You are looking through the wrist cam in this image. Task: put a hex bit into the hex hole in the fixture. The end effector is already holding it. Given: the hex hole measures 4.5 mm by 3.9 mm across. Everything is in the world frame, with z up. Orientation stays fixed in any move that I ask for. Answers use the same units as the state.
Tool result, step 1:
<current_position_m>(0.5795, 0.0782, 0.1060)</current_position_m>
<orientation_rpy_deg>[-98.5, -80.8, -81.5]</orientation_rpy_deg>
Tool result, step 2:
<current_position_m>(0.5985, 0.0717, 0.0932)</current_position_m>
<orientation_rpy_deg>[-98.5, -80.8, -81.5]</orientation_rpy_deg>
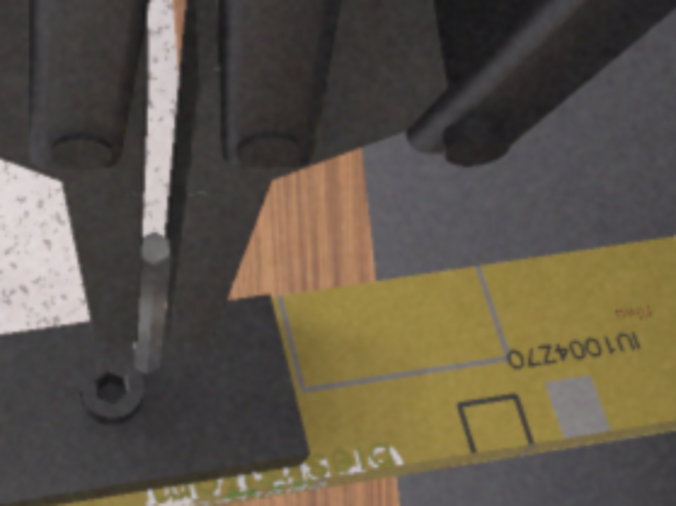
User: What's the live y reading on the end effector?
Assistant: 0.0717 m
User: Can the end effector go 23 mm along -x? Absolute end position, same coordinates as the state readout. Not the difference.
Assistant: (0.5755, 0.0717, 0.0932)
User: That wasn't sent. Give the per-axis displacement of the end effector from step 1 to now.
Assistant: (0.0190, -0.0065, -0.0128)
